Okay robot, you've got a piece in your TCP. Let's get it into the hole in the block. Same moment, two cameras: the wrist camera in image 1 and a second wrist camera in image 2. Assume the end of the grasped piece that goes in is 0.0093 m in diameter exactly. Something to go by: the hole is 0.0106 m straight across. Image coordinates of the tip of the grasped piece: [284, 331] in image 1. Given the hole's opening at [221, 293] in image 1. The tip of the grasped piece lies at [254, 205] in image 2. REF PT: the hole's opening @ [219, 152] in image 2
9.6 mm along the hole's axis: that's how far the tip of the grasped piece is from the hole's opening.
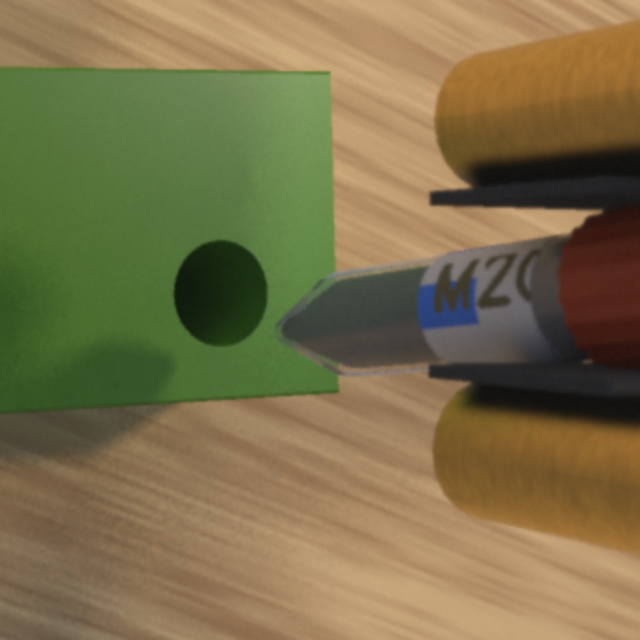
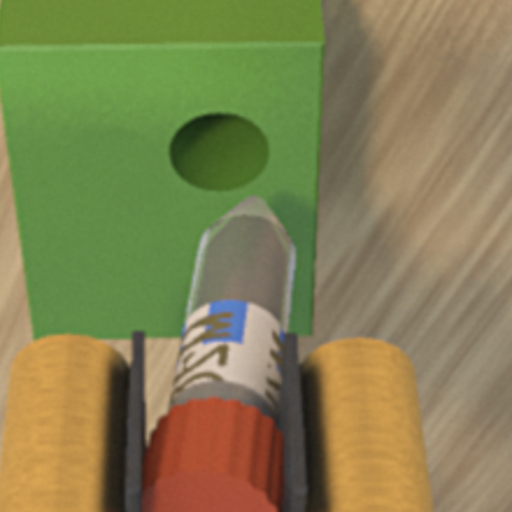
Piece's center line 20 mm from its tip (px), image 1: [447, 312]
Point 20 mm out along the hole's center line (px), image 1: [343, 296]
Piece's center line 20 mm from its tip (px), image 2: [235, 329]
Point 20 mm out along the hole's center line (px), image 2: [221, 283]
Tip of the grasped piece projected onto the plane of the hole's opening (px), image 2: [252, 145]
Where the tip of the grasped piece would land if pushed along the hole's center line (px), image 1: [230, 327]
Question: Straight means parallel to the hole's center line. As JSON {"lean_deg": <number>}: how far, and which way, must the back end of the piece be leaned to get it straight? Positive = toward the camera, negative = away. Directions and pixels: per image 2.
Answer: {"lean_deg": -6}
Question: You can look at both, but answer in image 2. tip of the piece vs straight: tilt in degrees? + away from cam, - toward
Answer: +6°
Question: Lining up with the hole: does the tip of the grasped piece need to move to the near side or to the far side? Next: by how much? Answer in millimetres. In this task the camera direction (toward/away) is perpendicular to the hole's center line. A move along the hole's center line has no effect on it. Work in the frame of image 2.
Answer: Far side, 0.8 mm
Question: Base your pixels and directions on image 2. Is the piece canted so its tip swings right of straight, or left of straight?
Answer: Right
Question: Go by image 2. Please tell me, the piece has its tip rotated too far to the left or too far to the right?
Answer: Too far to the right.
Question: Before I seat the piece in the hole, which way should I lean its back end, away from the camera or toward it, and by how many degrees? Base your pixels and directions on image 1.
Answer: Toward the camera, by 6 degrees.
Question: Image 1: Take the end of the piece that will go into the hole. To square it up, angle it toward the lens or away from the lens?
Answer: Away from the lens
